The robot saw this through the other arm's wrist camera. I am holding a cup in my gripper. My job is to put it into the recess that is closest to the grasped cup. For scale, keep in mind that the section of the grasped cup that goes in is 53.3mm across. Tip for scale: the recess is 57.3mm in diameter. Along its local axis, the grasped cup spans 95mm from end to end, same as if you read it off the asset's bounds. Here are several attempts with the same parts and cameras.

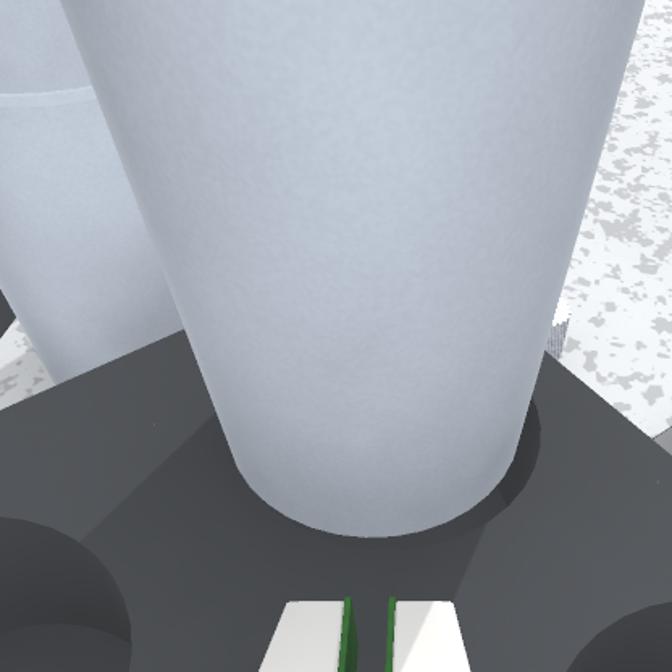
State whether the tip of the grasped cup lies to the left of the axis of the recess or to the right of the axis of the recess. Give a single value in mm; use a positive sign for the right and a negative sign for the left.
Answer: -2

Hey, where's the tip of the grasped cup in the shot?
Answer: (375, 415)

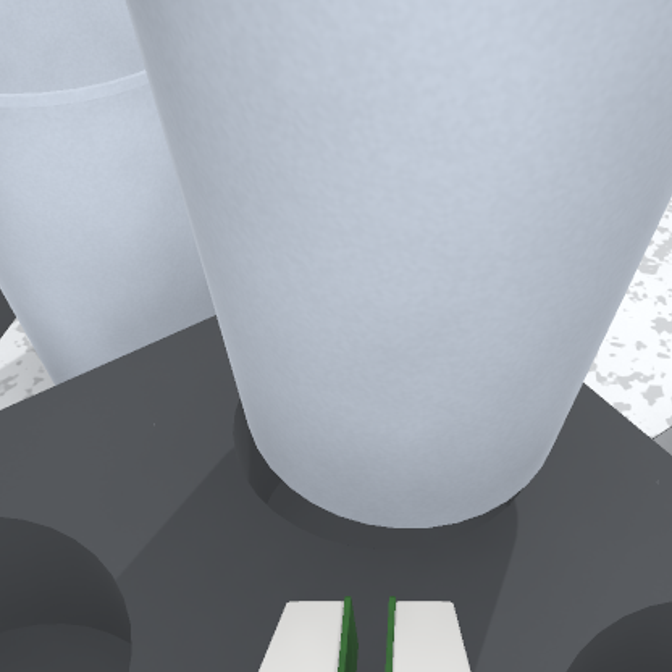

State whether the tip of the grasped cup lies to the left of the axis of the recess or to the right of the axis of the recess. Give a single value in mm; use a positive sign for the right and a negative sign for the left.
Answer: 3

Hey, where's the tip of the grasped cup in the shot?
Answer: (404, 393)

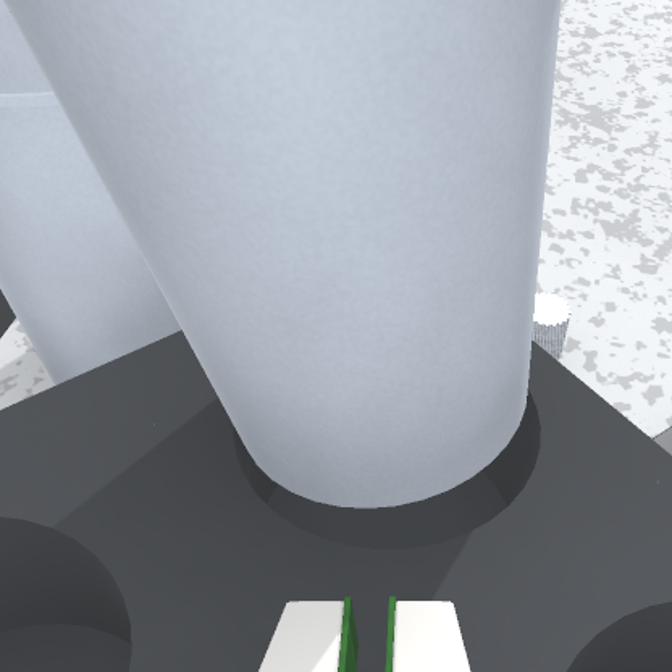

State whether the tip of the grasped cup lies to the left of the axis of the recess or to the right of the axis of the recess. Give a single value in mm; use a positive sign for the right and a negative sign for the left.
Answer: -1

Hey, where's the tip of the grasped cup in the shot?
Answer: (382, 391)

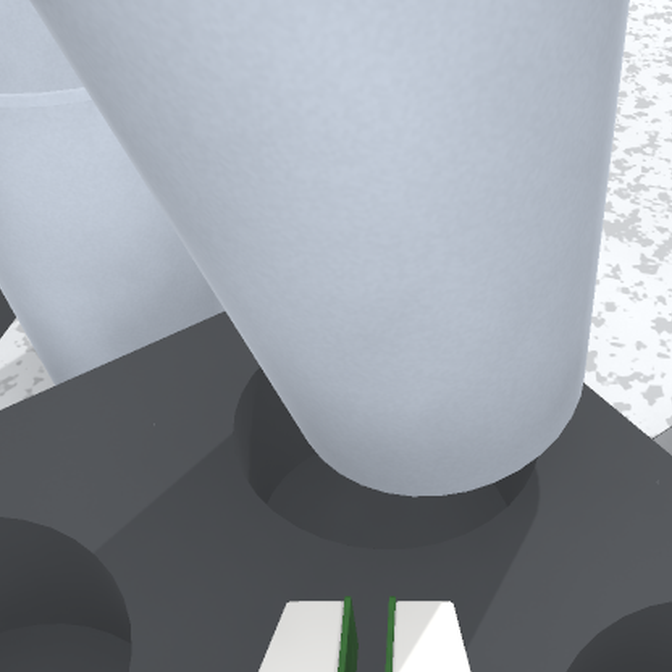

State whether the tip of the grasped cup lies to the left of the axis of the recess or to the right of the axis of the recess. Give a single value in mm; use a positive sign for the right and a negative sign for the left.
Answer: 8

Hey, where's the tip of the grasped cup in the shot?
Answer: (436, 370)

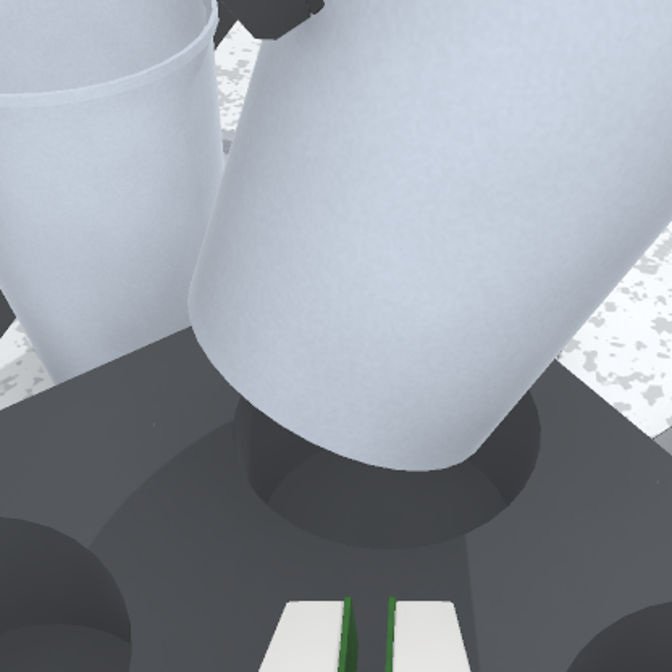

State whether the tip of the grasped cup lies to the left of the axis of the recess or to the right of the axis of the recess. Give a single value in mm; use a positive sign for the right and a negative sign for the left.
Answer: -7

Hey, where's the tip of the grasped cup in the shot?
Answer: (348, 353)

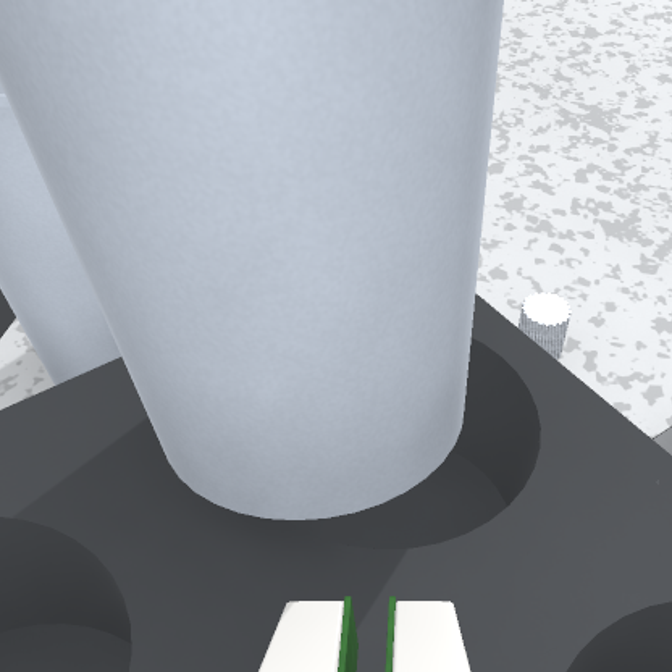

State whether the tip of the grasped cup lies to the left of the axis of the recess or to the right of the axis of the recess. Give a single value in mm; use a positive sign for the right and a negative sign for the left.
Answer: -13

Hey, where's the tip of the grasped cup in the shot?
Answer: (315, 410)
